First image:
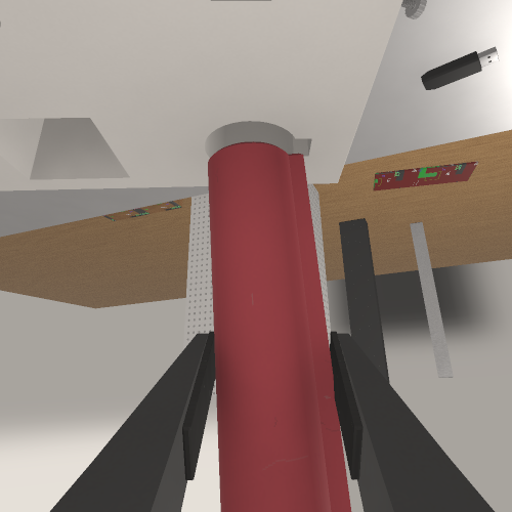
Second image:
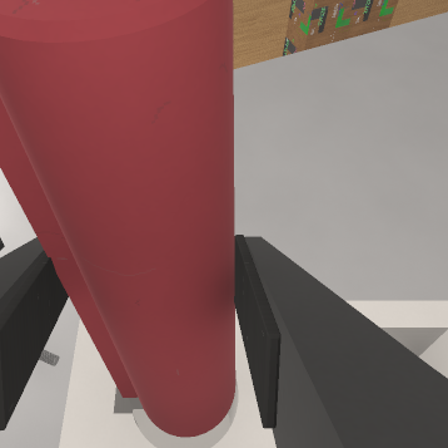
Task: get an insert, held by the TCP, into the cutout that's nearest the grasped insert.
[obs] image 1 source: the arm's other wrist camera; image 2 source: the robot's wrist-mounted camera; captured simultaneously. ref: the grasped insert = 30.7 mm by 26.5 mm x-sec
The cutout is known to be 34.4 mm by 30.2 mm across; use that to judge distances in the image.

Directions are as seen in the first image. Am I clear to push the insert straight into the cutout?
Not yet. Tilt the insert's rear end 4° to the left and 3° toward the viewer, pivoting on its tip. Then push it straight in.
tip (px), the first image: (248, 160)
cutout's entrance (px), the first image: (251, 148)
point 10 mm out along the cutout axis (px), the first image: (251, 175)
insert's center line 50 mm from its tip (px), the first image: (261, 319)
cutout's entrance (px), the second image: (184, 392)
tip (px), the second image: (187, 383)
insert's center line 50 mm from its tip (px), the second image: (168, 296)
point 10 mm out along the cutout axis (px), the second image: (183, 381)
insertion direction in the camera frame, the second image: [0.01, 0.66, 0.75]
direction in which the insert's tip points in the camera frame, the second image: [0.07, 0.70, 0.71]
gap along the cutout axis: 3.7 mm
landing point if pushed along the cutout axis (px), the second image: (187, 387)
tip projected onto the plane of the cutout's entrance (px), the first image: (248, 150)
